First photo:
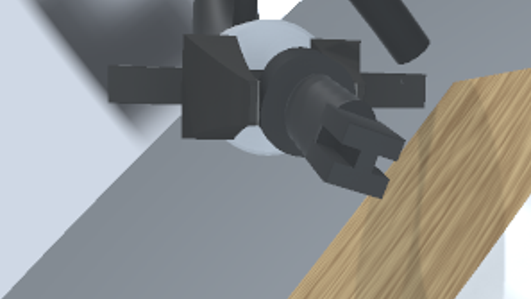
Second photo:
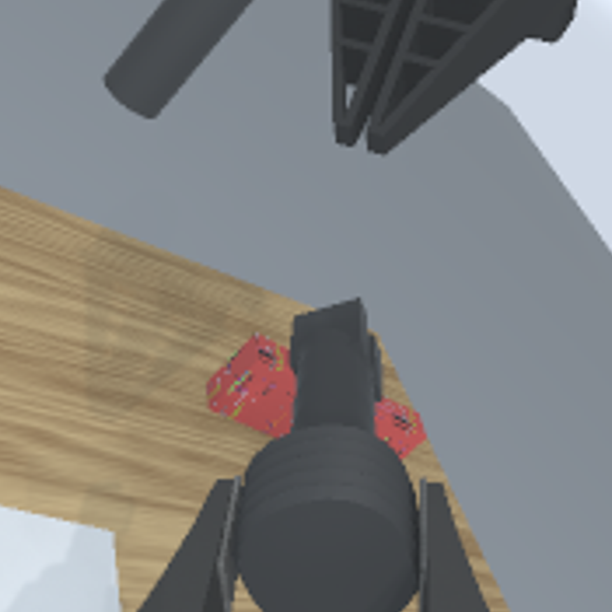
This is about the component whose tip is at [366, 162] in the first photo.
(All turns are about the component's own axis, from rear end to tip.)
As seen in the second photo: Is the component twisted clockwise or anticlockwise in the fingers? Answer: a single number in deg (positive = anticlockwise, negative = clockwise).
19
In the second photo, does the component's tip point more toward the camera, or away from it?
Away
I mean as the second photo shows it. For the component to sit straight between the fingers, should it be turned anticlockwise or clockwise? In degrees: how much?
Clockwise, 19°
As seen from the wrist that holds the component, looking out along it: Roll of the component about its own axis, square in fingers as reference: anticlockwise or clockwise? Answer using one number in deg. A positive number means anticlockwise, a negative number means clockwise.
19
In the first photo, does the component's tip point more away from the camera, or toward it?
Toward
